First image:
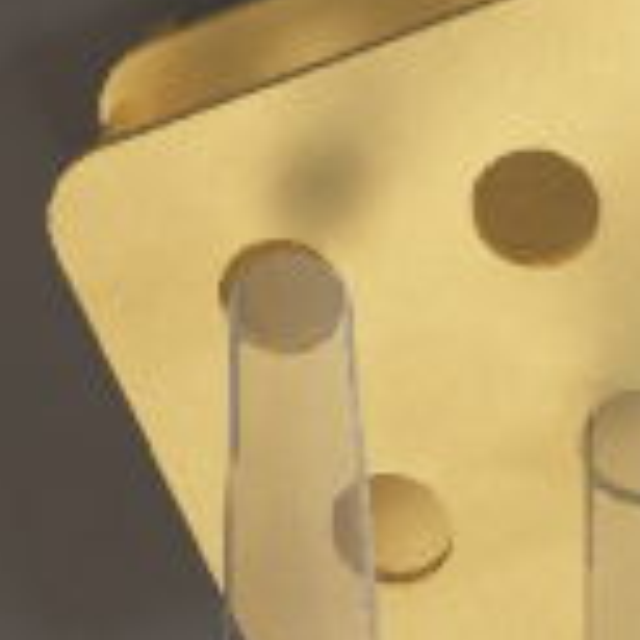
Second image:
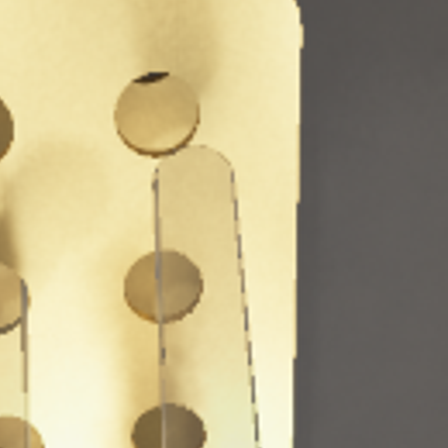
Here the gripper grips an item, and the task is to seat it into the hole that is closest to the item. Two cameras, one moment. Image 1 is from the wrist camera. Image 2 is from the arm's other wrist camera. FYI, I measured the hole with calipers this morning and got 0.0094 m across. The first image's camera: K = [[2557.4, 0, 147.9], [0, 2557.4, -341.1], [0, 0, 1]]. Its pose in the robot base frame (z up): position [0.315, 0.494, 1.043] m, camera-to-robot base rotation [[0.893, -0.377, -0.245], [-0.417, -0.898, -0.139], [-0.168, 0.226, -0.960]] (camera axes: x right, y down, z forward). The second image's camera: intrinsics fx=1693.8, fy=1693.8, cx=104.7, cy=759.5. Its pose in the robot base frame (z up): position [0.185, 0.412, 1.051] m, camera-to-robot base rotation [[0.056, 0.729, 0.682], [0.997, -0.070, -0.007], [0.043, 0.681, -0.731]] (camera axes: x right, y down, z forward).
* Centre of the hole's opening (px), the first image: (281, 297)
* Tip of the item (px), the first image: (289, 303)
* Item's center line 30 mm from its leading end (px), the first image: (298, 540)
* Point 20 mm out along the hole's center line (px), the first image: (245, 437)
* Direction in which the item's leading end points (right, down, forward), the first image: [0.04, -0.22, 0.98]
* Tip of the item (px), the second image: (193, 178)
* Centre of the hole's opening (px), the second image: (157, 115)
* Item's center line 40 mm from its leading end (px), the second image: (209, 420)
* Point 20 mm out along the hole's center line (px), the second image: (170, 196)
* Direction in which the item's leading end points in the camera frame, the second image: [0.00, -0.77, 0.64]
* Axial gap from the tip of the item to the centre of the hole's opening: 9 mm
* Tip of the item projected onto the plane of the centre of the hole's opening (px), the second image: (186, 142)
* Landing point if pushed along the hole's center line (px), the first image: (303, 246)
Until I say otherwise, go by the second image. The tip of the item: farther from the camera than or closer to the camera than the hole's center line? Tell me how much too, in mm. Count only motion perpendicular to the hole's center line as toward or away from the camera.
Farther, 4 mm
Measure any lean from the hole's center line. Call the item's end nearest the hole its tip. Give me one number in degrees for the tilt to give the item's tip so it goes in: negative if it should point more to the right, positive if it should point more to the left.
+4°
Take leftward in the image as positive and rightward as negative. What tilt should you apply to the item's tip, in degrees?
4°
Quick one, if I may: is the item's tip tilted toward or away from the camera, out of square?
Toward
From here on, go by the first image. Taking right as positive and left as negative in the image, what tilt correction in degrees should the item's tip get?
7°
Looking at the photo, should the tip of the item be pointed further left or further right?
It should be pointed further right.
